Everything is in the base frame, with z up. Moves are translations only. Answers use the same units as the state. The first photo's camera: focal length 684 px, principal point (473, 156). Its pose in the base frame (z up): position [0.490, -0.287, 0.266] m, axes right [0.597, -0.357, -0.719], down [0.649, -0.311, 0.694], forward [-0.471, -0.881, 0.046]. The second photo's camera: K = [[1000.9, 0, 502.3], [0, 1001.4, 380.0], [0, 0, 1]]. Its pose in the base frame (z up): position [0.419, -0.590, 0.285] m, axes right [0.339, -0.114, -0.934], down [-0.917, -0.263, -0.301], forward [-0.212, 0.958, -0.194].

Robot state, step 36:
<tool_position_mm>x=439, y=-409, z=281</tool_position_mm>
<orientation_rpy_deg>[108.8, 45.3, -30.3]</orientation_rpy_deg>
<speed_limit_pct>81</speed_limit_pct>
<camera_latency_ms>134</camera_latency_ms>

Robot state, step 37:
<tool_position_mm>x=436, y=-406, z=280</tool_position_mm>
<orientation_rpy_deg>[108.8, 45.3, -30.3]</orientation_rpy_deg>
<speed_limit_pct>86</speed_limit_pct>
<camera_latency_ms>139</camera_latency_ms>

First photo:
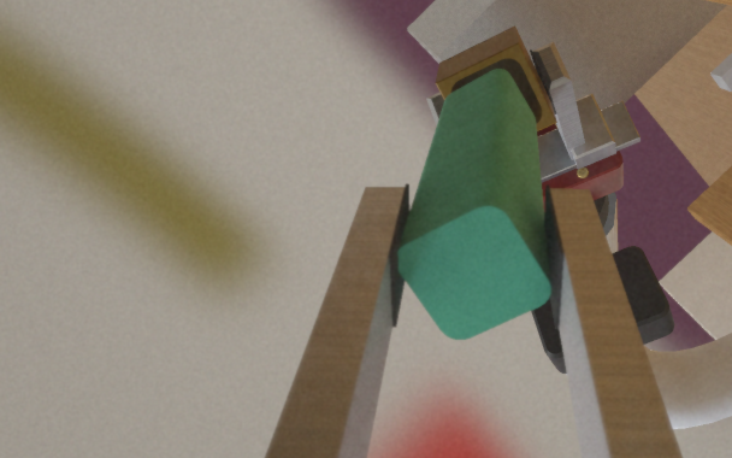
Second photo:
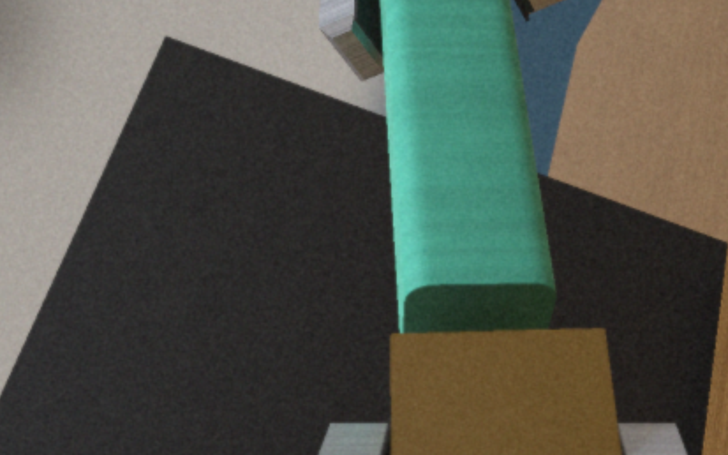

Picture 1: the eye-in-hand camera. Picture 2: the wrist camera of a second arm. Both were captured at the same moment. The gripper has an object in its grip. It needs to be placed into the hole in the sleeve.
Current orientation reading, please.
[108.8, 45.3, -30.3]
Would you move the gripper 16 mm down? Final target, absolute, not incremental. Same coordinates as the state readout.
x=436, y=-406, z=264
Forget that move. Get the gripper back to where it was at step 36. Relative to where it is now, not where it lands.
x=3, y=-3, z=1
